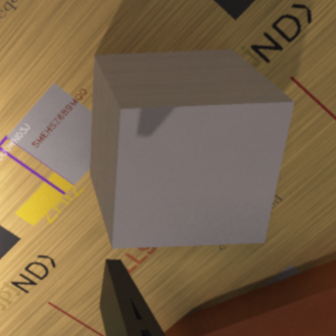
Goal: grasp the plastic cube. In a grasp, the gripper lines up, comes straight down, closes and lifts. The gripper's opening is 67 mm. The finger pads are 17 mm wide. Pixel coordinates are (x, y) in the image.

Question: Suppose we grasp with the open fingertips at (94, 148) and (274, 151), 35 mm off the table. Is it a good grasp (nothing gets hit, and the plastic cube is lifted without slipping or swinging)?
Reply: Yes
